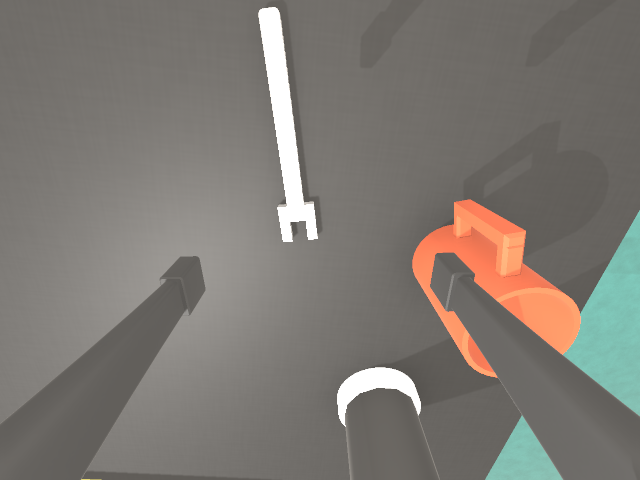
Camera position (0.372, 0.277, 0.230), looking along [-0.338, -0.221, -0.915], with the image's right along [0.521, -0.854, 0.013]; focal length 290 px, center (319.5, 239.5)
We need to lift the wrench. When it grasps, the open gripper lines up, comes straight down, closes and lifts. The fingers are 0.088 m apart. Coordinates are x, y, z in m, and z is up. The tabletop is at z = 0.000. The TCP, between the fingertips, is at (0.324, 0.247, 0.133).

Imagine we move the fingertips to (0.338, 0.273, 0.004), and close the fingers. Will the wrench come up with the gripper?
Yes.
